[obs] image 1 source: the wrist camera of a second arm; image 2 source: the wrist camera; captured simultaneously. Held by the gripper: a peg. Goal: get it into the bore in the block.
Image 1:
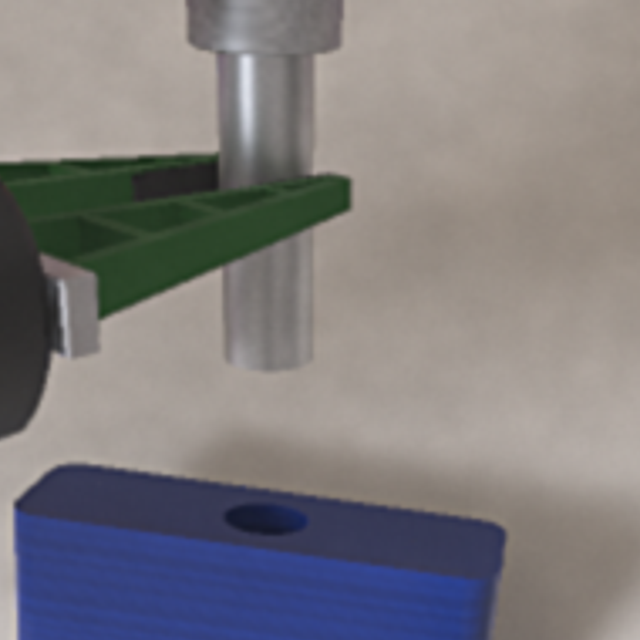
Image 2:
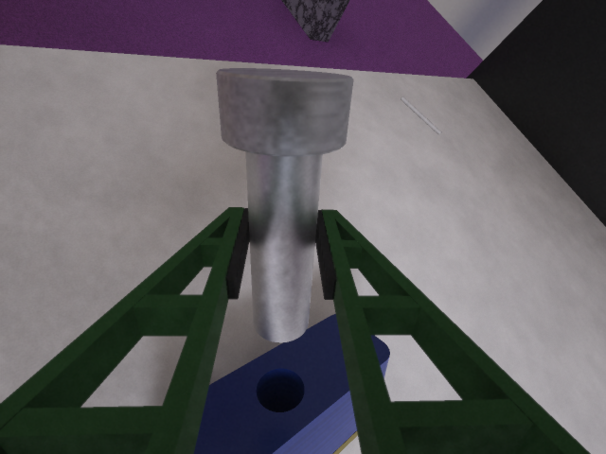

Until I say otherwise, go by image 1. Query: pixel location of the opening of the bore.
(266, 518)
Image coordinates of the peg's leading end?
(268, 356)
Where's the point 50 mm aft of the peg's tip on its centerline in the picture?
(265, 101)
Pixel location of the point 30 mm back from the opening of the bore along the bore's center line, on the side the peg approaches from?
(273, 385)
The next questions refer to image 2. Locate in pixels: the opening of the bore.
(280, 388)
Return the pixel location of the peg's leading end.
(281, 319)
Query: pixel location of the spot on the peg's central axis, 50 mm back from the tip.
(283, 178)
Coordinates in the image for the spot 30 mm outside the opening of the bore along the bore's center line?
(282, 330)
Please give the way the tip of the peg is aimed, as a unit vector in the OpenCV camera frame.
[-0.05, 0.87, 0.50]
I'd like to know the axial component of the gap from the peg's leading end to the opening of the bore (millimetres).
36.3 mm
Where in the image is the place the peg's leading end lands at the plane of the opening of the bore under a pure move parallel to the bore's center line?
(279, 392)
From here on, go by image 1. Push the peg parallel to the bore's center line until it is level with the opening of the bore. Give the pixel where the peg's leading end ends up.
(259, 519)
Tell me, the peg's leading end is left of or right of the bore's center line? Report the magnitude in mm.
Left, 1.4 mm
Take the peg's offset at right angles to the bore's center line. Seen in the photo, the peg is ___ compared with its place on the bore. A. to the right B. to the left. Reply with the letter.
B
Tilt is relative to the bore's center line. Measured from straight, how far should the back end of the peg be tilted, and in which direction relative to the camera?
3°, away from the camera
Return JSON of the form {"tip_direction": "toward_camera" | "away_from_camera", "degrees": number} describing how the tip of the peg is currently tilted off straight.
{"tip_direction": "away_from_camera", "degrees": 3}
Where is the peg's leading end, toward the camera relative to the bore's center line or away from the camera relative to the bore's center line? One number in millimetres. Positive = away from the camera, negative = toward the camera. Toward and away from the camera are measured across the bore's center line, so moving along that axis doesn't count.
-0.7
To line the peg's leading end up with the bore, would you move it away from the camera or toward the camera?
Away
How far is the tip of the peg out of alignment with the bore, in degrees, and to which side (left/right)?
4 degrees, right
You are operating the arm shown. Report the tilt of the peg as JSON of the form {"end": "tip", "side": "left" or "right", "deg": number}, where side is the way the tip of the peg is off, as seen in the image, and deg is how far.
{"end": "tip", "side": "right", "deg": 4}
